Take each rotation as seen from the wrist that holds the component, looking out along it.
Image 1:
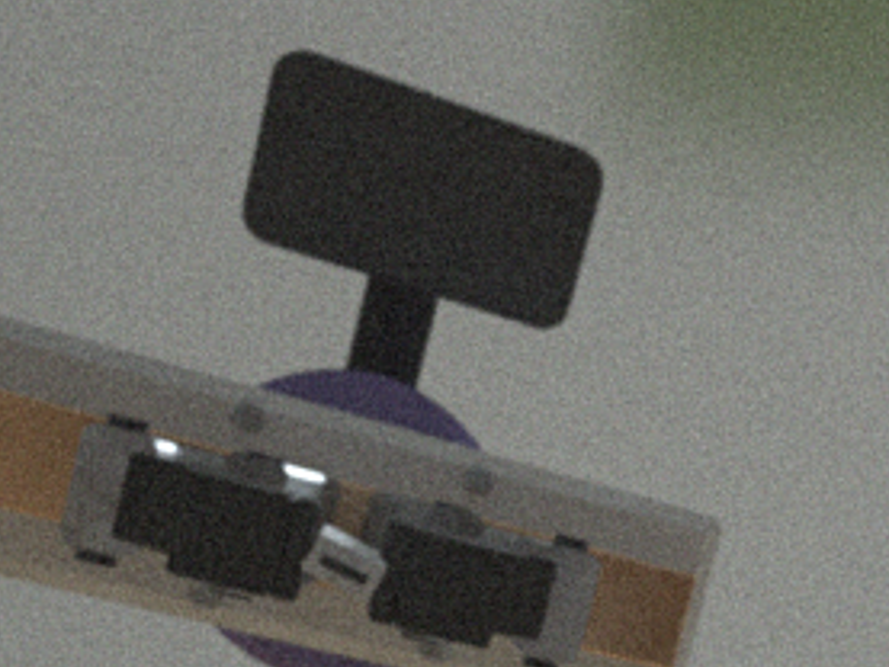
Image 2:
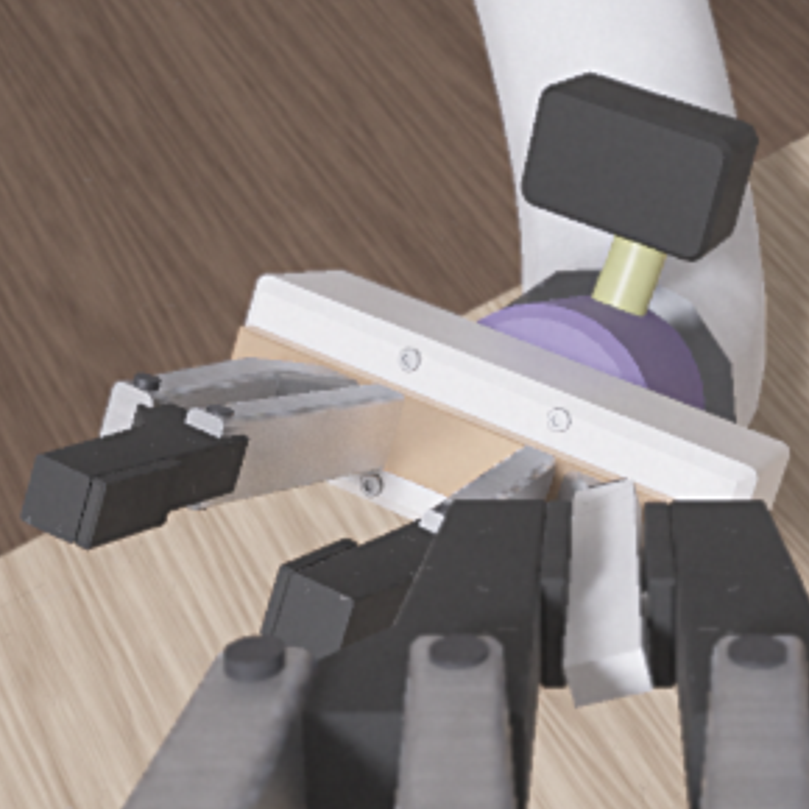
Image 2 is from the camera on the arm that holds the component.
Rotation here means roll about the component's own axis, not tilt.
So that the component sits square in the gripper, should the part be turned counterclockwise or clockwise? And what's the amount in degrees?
Clockwise, 14 degrees

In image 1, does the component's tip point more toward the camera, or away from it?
Toward

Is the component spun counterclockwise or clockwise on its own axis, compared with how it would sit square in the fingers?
Counterclockwise
